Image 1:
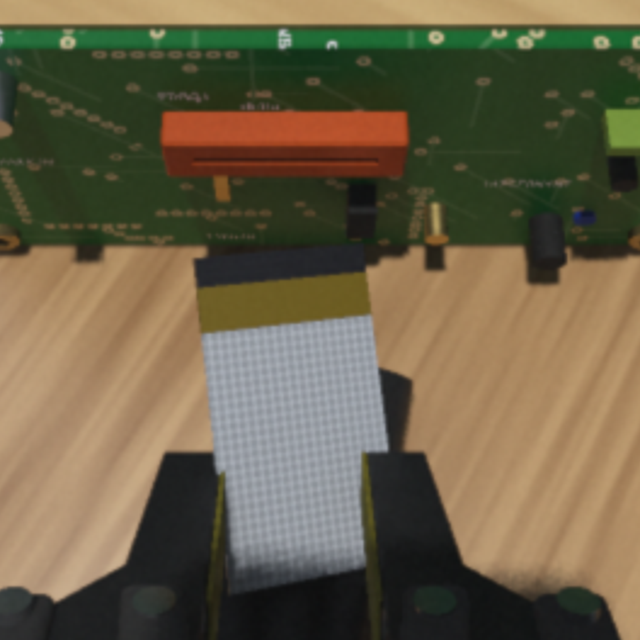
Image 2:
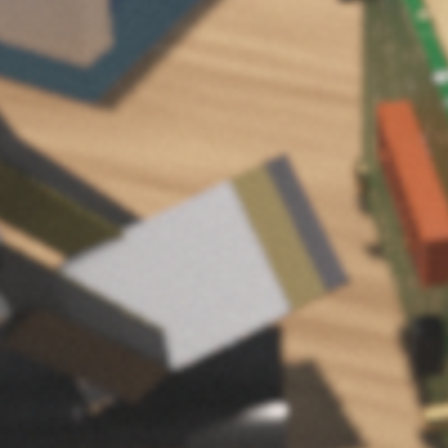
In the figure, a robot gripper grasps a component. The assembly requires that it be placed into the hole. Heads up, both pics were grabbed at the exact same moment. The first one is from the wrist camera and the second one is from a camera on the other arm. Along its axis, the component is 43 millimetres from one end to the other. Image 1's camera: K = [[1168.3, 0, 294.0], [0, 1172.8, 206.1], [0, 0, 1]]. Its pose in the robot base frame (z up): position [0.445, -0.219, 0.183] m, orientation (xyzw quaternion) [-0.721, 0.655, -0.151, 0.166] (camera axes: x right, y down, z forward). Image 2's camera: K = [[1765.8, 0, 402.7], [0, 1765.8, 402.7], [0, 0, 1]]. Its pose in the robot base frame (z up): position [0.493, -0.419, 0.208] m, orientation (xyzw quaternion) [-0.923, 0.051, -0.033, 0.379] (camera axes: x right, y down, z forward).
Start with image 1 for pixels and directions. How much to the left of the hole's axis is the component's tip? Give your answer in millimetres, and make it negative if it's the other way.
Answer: 0.6
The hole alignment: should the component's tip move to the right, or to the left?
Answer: right
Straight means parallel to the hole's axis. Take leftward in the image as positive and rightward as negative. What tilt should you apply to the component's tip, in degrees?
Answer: -7°
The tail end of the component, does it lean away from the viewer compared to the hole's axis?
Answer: yes
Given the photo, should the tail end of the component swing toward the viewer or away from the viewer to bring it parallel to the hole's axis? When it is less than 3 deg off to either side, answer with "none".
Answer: toward
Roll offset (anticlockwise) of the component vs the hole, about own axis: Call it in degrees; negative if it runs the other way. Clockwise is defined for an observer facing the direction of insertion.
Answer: -21
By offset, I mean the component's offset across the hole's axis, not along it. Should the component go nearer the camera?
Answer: Yes
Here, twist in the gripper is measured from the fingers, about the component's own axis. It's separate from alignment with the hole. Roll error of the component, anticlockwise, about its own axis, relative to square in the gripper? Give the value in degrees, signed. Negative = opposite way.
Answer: -22
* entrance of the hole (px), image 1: [285, 161]
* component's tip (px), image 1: [280, 250]
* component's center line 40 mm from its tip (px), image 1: [314, 551]
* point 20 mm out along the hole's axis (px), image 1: [284, 296]
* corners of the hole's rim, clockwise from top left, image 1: [193, 158], [376, 158], [376, 163], [194, 163]
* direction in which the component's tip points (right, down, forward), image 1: [-0.12, -0.99, 0.11]
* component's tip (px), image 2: [318, 215]
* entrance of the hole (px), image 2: [398, 193]
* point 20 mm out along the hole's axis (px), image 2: [267, 209]
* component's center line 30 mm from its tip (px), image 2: [140, 303]
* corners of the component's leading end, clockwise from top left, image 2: [286, 151], [349, 279], [351, 282], [287, 154]
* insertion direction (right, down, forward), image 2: [0.98, -0.14, 0.17]
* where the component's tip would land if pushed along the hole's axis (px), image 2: [396, 206]
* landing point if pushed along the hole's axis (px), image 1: [280, 171]
